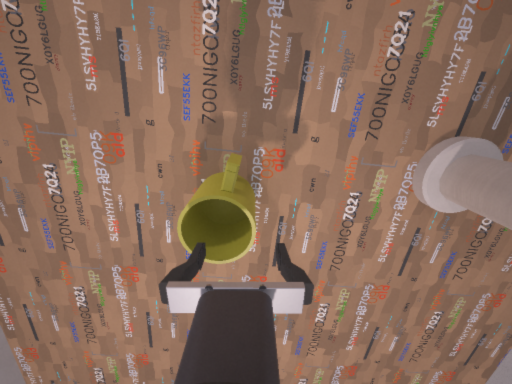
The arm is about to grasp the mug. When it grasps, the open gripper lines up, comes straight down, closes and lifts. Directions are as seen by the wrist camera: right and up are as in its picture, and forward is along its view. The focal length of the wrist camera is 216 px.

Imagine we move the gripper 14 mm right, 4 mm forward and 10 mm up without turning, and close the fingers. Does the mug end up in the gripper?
No.

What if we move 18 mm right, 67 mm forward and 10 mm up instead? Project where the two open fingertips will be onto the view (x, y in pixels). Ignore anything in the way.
[233, 225] and [285, 225]

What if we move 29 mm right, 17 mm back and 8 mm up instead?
[236, 244] and [313, 244]

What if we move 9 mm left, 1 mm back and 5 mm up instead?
[195, 242] and [266, 243]

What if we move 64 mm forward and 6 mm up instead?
[218, 229] and [271, 229]
